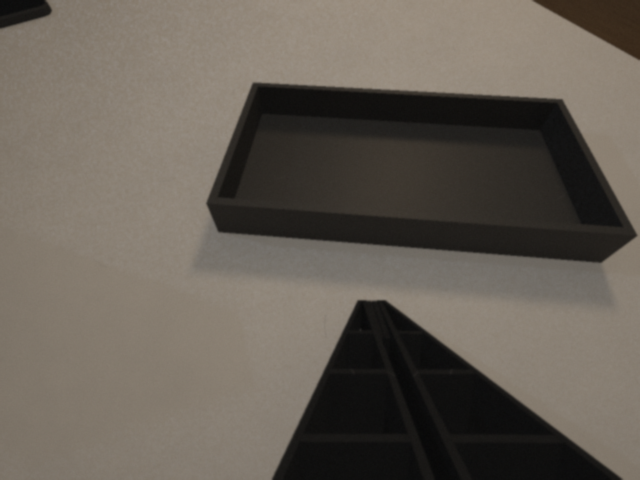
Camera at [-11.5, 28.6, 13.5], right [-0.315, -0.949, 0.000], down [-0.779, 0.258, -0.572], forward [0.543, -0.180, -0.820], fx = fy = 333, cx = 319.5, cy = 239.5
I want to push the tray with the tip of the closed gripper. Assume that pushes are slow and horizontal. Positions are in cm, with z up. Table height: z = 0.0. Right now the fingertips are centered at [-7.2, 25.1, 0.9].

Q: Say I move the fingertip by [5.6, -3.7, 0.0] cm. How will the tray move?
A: It slides along with almost no turn.

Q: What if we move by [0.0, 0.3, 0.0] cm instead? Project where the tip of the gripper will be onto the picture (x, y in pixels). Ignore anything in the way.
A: [364, 316]

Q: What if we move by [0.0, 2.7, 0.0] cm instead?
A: [307, 335]

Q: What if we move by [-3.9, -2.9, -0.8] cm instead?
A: [481, 393]
